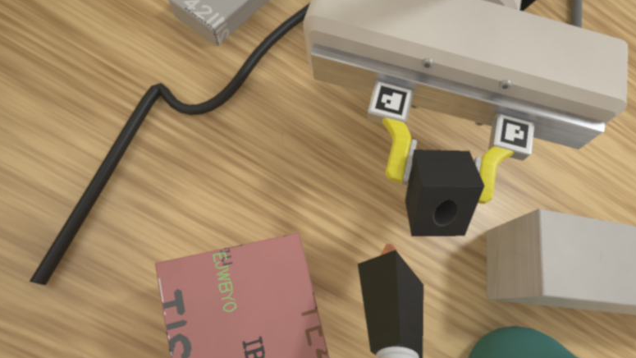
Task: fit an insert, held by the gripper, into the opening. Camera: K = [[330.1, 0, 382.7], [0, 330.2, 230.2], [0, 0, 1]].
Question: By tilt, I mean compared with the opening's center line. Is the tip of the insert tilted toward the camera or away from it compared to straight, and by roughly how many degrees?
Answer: Away from the camera, 2°
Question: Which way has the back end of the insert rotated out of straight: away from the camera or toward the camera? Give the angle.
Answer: Toward the camera, 2°
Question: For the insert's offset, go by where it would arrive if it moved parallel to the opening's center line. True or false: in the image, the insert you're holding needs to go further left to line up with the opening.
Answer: False
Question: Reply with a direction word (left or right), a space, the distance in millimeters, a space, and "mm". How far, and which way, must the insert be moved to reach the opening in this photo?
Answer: right 25 mm
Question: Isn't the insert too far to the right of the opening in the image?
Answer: No
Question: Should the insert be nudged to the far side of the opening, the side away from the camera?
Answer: No
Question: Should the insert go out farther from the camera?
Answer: No
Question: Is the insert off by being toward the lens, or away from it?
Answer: Away from the lens, 14 mm.
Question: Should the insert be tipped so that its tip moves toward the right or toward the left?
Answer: Its tip should move toward the left.
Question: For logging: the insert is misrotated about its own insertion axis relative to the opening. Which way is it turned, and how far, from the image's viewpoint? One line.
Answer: counterclockwise 33 degrees
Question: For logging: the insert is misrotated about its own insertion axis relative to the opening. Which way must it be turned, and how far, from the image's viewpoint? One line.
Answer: clockwise 33 degrees
